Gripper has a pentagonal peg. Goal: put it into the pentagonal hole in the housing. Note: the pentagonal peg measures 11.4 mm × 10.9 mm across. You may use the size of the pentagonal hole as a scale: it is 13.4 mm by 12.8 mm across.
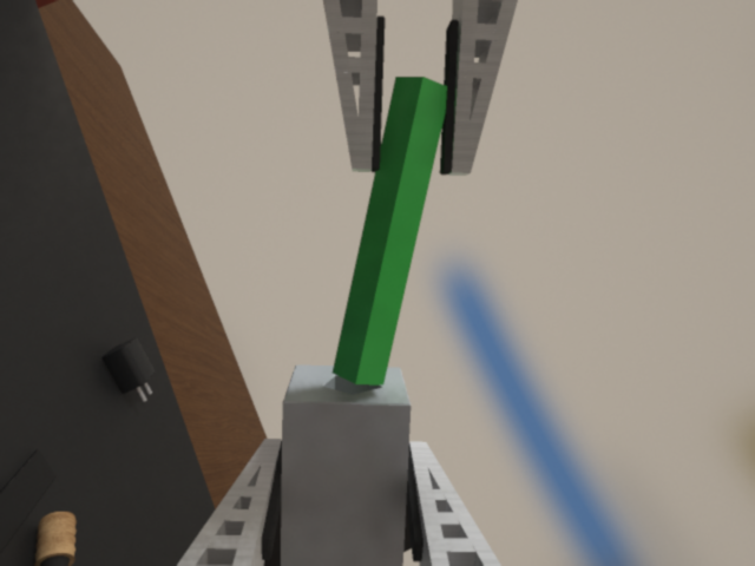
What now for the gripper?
Tilt the pentagonal peg's back end 10.2 degrees to the left and 2.5 degrees toward the viewer, pivoting on its tip. Twist it 7.2 degrees anticlockwise, as seen from its back end. Shift the pentagonal peg 1.4 mm to the left and 5.4 mm away from the viewer. Then slide it straight in.
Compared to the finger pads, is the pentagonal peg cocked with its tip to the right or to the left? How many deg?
10.3 degrees left
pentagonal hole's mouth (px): [352, 383]
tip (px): [358, 376]
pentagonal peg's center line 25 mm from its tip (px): [383, 265]
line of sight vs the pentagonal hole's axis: 70.9 degrees
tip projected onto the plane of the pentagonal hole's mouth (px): [358, 391]
